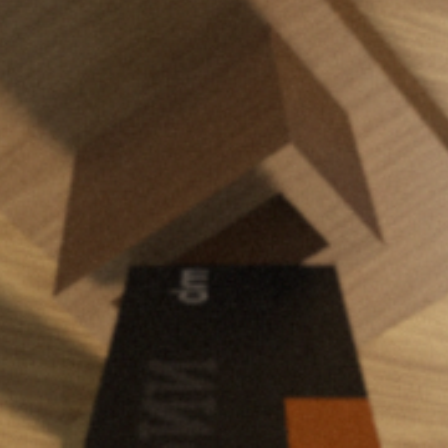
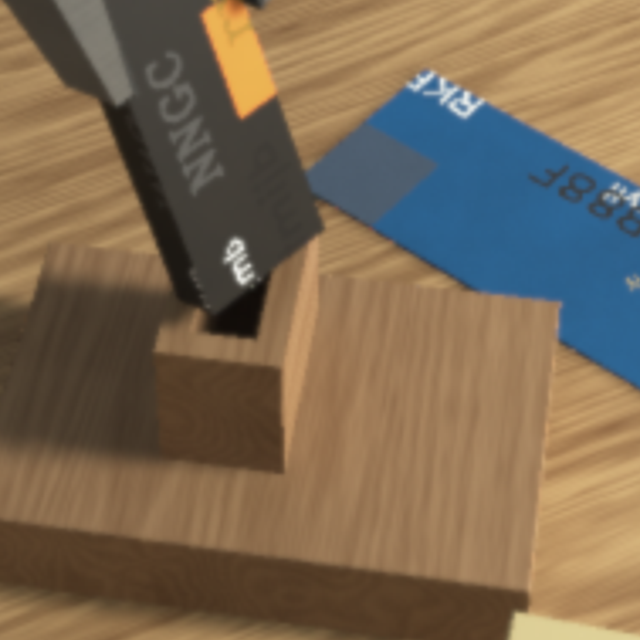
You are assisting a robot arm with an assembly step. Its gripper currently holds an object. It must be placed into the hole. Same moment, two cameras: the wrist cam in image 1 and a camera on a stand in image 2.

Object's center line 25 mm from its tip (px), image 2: (213,163)
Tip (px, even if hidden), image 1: (232,301)
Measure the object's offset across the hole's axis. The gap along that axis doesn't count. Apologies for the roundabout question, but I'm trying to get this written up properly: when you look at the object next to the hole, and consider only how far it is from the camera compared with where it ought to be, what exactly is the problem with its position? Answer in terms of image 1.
It's too far from the camera
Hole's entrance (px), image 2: (238,274)
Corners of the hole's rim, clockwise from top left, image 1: (108,302), (281,191), (331,244), (162,350)
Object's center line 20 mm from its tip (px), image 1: (232,380)
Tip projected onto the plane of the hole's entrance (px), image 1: (231,285)
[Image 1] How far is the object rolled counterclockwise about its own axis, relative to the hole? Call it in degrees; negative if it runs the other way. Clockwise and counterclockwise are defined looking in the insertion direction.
-38
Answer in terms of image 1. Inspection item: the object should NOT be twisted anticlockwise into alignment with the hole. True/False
False
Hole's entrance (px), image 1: (219,273)
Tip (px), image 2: (253,266)
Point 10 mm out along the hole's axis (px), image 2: (237,239)
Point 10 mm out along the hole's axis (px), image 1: (222,330)
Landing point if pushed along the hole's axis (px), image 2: (253,276)
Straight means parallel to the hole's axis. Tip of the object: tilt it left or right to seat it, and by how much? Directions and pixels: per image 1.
Left by 2°
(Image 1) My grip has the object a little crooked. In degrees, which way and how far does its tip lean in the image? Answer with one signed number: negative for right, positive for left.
-2°
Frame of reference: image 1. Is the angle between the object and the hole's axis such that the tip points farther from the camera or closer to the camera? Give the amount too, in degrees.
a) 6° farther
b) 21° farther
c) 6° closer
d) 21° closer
b
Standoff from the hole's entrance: 3 mm
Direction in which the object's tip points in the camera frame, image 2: [0.31, 0.86, 0.40]
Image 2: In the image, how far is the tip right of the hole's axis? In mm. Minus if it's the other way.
+3
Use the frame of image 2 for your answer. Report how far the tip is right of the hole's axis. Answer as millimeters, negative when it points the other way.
+3
